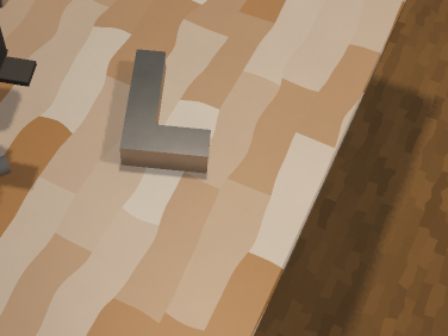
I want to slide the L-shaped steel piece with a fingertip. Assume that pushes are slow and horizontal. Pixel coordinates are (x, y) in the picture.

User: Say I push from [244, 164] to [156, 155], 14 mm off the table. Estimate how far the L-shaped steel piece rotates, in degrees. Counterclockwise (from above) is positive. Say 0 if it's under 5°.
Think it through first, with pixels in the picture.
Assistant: In the picture, it goes mostly left.
The center of mass is at [155, 119].
The push's line passes below the center of mass.
Pushing left, below the center of mass, turns it clockwise.
Answer: -27
